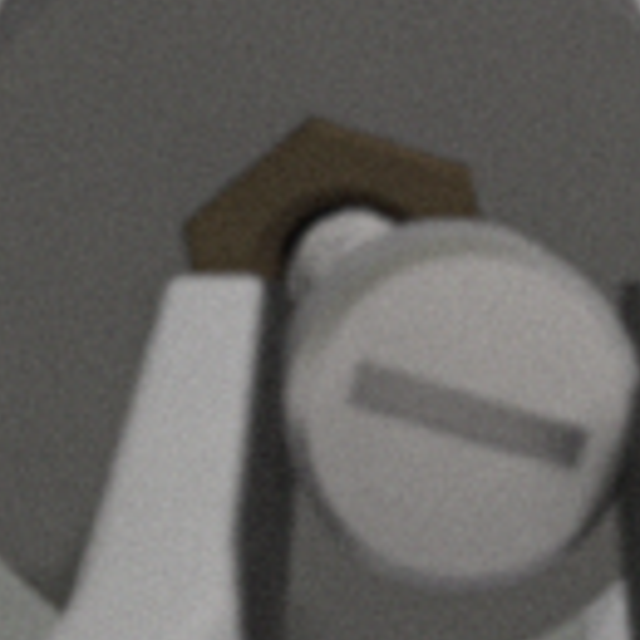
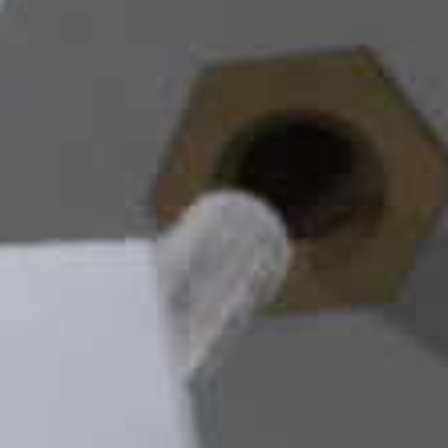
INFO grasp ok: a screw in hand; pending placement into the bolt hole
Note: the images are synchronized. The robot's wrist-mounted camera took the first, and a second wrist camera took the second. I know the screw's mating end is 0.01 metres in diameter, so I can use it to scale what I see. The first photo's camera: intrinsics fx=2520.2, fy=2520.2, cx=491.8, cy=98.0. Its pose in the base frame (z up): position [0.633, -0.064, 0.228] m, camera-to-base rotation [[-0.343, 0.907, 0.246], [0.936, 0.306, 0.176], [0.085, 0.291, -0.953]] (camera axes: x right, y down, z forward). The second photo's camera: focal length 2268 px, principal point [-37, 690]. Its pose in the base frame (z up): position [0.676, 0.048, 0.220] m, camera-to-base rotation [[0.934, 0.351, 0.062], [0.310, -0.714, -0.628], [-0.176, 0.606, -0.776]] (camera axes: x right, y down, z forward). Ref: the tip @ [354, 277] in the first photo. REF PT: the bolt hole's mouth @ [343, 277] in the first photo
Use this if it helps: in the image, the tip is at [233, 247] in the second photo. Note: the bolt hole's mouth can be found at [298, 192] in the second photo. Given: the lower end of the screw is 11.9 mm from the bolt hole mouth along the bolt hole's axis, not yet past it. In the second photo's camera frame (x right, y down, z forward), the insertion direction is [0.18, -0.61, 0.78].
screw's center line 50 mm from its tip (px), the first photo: [447, 391]
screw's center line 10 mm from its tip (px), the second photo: [194, 293]
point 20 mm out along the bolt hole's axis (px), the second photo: [283, 303]
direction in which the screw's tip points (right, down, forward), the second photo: [0.40, -0.51, 0.76]
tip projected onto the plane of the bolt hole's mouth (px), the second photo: [245, 184]
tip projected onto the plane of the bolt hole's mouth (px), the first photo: [349, 223]
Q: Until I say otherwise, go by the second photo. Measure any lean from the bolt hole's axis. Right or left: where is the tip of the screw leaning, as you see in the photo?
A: right
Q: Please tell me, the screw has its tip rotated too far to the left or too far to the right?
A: Too far to the right.
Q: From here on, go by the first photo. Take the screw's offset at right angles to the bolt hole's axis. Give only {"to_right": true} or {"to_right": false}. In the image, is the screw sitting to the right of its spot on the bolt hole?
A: {"to_right": true}
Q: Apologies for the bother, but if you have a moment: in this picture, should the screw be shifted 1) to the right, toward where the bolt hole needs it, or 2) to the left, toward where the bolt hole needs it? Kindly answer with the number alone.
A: 2
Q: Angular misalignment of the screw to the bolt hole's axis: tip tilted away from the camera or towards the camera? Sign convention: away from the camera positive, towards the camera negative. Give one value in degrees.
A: +13
